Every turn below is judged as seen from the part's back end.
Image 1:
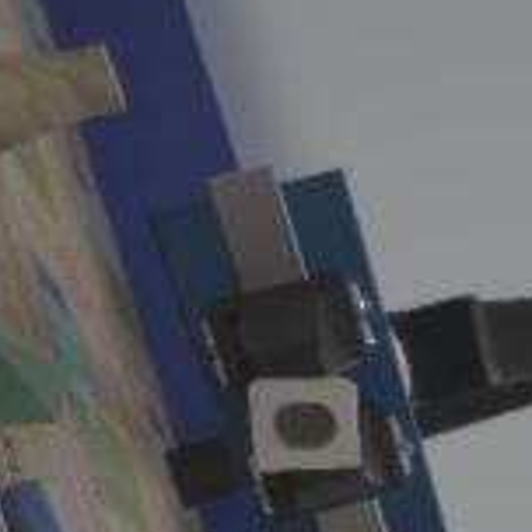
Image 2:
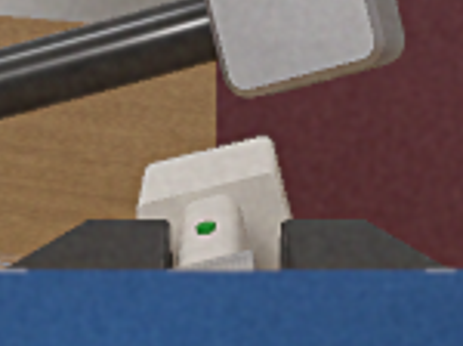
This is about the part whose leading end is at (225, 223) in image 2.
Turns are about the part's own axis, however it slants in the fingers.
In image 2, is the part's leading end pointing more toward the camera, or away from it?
Away

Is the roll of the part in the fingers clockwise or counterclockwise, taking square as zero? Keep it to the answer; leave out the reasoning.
Counterclockwise
